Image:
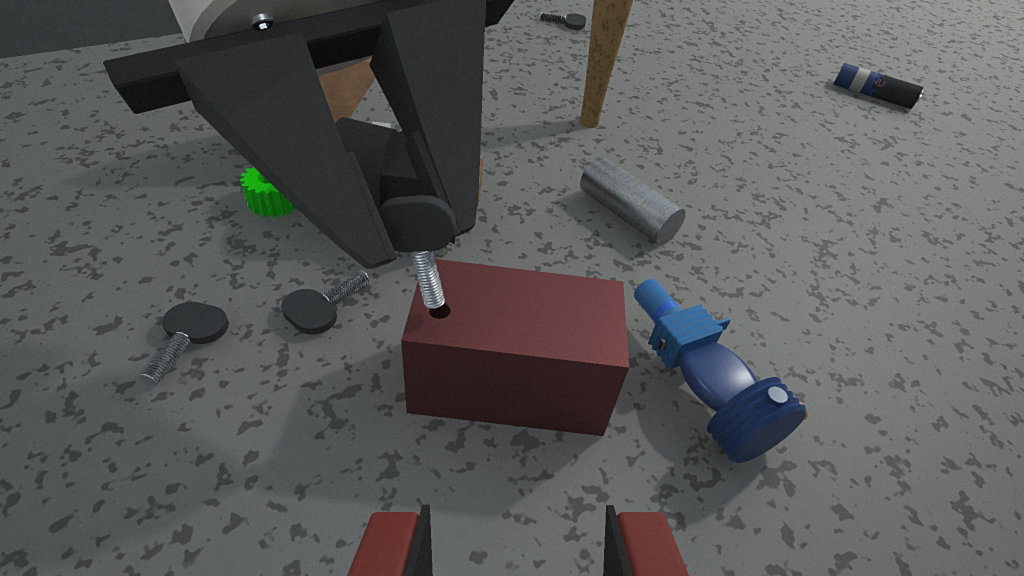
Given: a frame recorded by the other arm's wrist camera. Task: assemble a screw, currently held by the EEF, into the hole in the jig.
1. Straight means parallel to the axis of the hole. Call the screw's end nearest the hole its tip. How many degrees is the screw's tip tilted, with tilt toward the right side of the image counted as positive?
11°
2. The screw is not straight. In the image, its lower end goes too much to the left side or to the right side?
right
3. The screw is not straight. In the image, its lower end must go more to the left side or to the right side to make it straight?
left
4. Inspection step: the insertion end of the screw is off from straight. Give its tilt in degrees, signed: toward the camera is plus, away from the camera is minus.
11°
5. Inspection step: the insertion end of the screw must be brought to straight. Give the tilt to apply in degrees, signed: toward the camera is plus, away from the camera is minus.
-11°
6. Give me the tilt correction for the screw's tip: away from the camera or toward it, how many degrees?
Away from the camera, 11°
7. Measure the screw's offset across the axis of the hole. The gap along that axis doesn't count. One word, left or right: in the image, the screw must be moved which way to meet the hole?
right
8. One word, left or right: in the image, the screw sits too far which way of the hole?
left
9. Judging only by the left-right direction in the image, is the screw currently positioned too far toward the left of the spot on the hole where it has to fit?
Yes
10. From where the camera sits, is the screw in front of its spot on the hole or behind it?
in front
